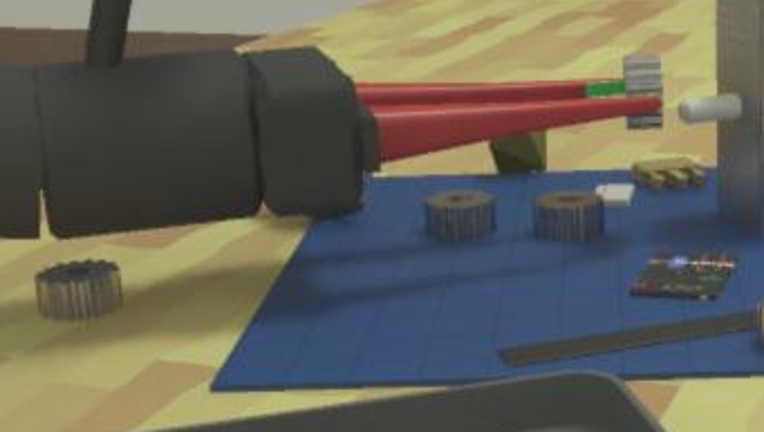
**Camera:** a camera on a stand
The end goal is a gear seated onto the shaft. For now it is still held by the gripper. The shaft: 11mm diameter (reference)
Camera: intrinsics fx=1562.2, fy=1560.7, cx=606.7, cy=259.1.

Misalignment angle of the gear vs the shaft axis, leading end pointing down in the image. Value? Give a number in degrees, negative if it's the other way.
3
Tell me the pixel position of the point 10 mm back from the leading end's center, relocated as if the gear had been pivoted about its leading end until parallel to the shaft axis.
(638, 93)
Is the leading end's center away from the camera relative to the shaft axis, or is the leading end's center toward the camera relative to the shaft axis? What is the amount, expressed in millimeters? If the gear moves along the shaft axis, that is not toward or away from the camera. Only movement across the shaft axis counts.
Can't tell exactly from this view: somewhere between 2 mm toward and 10 mm away. I'd look again from closer, or from another side.
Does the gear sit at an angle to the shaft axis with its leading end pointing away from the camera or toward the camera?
toward
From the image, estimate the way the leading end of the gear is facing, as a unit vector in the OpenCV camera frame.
[1.00, -0.05, 0.02]
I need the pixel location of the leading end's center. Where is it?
(660, 91)
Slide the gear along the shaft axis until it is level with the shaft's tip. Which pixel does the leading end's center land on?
(676, 89)
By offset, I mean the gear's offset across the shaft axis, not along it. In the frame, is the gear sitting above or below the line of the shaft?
Above
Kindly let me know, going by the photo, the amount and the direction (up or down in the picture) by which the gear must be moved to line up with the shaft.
Down, 10 mm
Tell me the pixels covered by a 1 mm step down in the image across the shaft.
2.3
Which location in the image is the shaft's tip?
(680, 112)
